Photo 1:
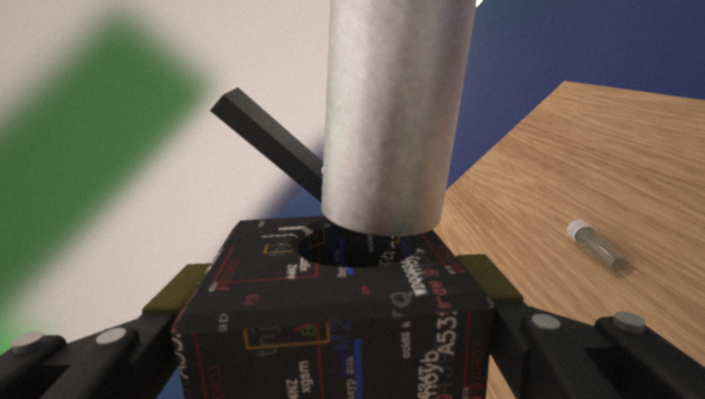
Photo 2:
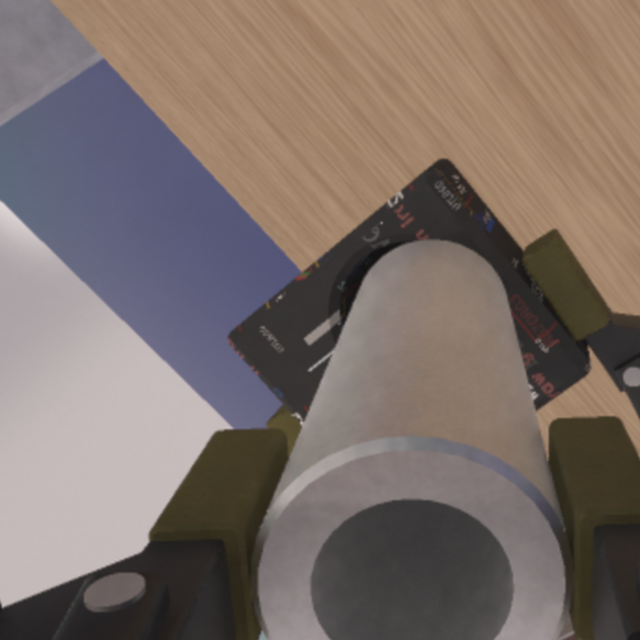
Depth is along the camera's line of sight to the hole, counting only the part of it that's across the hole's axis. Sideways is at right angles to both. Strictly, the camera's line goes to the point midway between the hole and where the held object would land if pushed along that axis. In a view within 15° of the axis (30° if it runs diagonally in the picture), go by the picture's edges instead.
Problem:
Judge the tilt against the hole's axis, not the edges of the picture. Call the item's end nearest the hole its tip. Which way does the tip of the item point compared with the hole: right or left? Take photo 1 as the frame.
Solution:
Left
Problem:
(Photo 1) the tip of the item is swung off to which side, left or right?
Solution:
left
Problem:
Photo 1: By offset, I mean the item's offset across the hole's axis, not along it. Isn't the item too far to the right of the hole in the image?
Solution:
Yes
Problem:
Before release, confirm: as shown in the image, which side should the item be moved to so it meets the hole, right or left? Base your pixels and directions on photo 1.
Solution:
Left
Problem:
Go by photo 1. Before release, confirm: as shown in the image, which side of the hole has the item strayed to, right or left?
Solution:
Right
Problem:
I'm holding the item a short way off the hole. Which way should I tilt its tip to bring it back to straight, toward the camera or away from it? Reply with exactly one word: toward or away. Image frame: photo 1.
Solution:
toward
